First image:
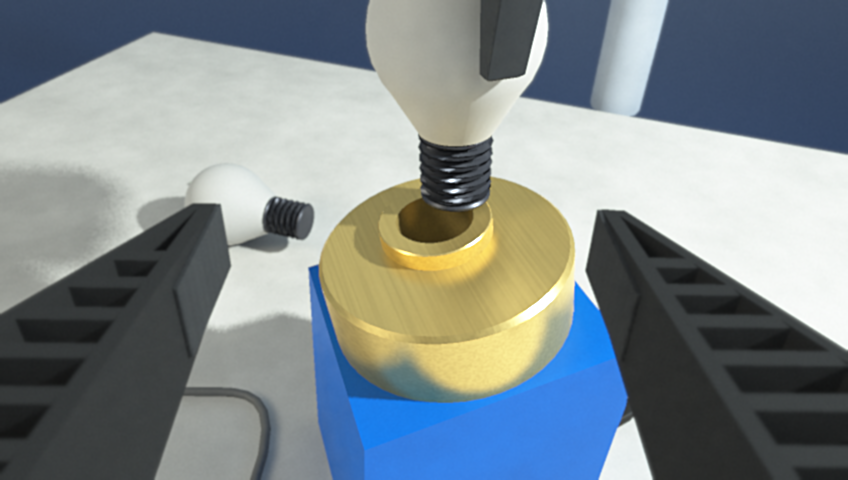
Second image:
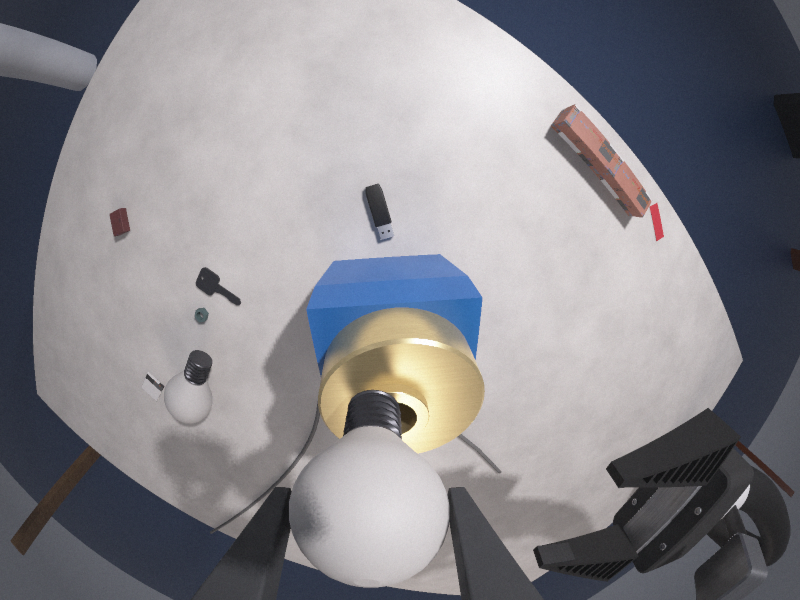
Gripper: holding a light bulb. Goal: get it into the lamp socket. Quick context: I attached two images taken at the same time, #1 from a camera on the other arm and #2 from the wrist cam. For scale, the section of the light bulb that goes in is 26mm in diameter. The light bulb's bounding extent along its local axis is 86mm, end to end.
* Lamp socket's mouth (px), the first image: [434, 218]
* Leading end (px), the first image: [455, 194]
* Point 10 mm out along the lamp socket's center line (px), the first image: [431, 194]
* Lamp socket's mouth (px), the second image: [390, 420]
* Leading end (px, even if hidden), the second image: [373, 409]
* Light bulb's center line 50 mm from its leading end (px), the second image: [370, 493]
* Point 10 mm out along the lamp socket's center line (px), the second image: [391, 435]
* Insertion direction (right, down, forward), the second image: [-0.06, -0.46, 0.89]
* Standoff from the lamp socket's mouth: 2 mm
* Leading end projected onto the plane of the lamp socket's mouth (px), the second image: [373, 406]
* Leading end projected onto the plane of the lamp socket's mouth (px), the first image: [455, 197]
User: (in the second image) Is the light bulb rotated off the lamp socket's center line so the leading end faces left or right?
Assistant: Right
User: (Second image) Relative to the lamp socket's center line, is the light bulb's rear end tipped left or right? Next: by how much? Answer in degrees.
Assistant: Left, 2°
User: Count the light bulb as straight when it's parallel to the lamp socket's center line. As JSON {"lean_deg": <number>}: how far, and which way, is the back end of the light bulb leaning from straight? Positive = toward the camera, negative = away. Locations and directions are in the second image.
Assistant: {"lean_deg": 7}
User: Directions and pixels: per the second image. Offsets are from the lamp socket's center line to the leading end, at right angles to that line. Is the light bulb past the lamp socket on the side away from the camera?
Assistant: No
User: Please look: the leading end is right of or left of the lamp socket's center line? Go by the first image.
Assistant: Right
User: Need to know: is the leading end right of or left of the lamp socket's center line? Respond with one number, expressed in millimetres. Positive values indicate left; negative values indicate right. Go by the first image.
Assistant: -8
